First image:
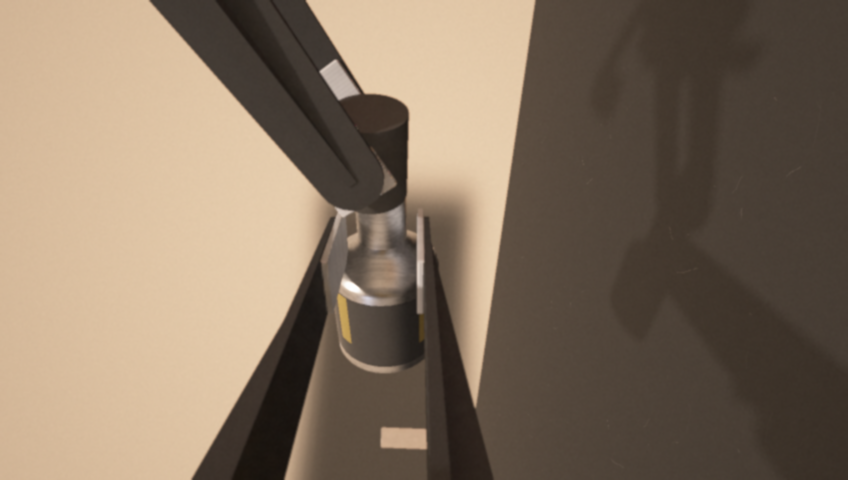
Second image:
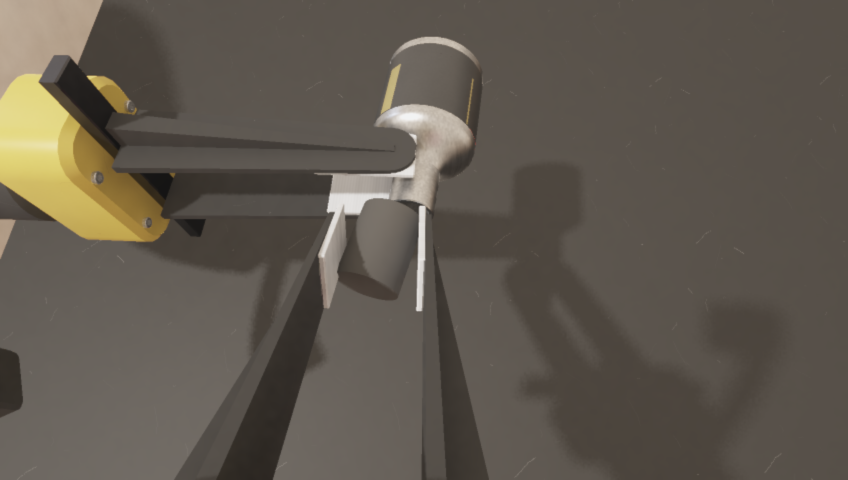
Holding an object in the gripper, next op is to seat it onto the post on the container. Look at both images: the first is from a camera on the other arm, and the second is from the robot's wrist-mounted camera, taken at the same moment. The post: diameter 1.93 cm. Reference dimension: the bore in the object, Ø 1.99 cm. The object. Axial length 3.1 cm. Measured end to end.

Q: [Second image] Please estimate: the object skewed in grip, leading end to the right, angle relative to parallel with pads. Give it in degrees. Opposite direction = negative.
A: 15.8

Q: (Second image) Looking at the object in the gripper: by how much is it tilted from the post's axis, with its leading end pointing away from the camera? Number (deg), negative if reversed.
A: -3.2

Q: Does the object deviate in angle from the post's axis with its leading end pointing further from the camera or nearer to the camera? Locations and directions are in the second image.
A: Nearer

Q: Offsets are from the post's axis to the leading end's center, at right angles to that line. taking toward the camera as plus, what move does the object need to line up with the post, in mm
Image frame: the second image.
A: -1.3 mm

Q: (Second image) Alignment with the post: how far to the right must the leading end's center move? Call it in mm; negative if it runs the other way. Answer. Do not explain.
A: 6.3

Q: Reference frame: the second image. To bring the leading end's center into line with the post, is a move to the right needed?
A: Yes

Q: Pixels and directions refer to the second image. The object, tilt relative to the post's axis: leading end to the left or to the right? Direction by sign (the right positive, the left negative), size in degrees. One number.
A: 8.2

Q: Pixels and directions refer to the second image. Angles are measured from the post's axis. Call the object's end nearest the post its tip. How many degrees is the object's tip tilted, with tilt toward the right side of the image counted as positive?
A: 8.2°
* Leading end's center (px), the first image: (372, 192)
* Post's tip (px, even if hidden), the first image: (380, 192)
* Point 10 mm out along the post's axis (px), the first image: (378, 167)
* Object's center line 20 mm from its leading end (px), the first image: (370, 143)
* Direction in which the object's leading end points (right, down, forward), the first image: [-0.04, 0.72, 0.70]
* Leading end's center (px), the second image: (393, 215)
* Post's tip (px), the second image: (409, 212)
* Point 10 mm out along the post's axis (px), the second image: (405, 234)
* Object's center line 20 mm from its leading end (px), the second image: (376, 260)
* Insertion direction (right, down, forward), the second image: [0.15, -0.88, 0.45]
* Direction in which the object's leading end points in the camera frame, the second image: [0.30, -0.87, 0.40]
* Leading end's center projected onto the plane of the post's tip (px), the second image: (394, 208)
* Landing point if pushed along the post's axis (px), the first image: (373, 200)

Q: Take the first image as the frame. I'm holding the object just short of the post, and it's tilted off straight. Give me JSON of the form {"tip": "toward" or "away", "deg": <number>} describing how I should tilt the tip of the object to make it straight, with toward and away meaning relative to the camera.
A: {"tip": "toward", "deg": 8.8}
